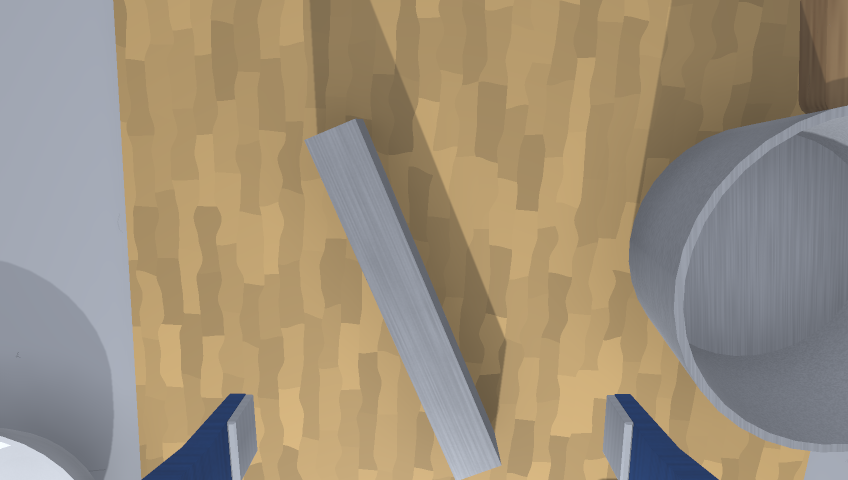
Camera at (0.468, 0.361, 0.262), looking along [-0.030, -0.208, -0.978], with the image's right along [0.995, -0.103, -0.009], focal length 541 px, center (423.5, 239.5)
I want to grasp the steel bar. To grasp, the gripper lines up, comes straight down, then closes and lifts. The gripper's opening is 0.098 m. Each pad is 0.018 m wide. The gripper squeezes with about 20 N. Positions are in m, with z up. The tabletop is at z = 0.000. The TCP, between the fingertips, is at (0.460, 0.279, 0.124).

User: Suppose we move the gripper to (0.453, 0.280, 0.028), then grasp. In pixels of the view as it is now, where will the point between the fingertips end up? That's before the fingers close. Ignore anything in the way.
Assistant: (413, 308)

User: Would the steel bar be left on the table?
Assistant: Yes.

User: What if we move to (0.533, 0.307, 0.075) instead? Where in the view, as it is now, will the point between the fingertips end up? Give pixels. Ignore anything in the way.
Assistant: (625, 259)

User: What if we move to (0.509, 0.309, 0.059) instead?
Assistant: (548, 248)

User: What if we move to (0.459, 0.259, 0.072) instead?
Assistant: (431, 396)

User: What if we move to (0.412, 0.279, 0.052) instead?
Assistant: (312, 339)

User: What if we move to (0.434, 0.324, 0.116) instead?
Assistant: (320, 268)

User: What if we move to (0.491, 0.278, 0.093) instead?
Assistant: (522, 365)
